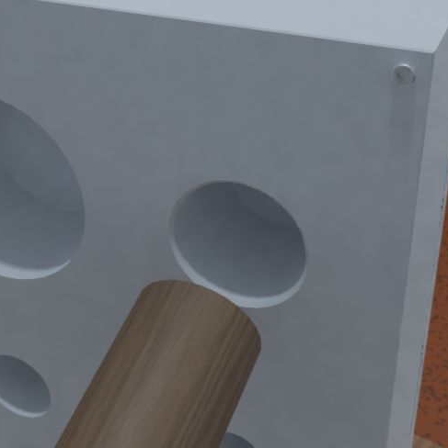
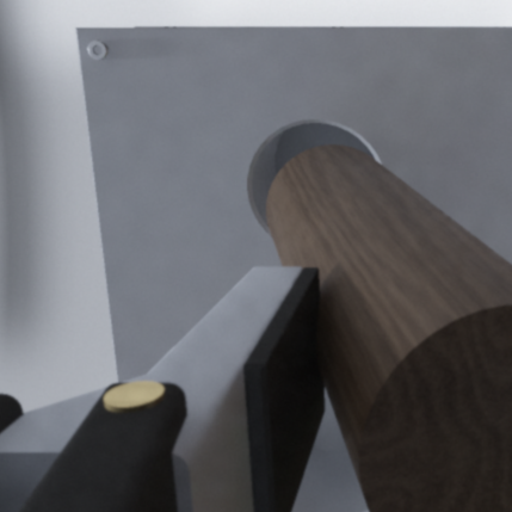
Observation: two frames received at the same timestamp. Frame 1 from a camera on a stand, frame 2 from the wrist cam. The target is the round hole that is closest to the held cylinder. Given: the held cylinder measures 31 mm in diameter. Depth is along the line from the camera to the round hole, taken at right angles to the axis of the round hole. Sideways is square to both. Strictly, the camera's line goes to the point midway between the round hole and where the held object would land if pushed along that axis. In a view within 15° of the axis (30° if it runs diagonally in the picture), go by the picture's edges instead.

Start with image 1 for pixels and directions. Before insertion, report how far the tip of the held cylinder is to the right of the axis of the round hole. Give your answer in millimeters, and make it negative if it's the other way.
+3.0
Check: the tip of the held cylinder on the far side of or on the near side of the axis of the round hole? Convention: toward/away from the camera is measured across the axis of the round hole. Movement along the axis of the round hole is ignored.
far side
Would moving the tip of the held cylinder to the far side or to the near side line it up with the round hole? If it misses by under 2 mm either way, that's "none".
near side
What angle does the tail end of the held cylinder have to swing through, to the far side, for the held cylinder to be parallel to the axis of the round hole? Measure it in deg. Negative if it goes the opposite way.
-13
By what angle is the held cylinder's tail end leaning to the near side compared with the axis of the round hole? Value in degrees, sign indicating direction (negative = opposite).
-13
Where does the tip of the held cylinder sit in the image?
(198, 325)
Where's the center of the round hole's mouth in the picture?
(236, 245)
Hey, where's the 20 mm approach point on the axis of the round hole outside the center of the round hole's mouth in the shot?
(206, 290)
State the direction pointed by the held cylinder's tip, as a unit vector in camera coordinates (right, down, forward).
[0.42, -0.66, 0.62]
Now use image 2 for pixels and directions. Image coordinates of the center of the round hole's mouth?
(317, 188)
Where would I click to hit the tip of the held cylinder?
(332, 209)
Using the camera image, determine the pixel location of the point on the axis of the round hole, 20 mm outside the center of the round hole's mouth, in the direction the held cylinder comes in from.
(308, 205)
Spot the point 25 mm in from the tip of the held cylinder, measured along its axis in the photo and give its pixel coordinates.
(352, 236)
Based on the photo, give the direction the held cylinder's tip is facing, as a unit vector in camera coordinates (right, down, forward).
[-0.31, -0.24, 0.92]
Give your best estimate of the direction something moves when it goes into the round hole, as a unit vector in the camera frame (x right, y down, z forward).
[-0.06, -0.25, 0.97]
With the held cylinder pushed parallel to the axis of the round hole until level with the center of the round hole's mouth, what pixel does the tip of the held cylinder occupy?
(341, 187)
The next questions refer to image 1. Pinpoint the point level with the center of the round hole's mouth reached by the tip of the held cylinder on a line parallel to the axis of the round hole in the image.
(236, 267)
